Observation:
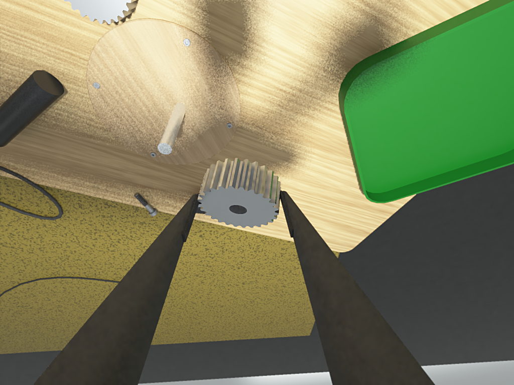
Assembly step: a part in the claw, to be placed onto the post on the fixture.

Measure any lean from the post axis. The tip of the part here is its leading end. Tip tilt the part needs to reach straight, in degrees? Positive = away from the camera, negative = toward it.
+15°
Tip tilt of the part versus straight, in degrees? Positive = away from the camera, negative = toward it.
-15°
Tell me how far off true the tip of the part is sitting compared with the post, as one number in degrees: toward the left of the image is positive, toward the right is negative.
-5°
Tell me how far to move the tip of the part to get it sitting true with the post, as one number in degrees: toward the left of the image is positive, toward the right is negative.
5°
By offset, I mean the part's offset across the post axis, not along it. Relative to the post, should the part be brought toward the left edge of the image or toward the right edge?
It should be brought toward the left edge.
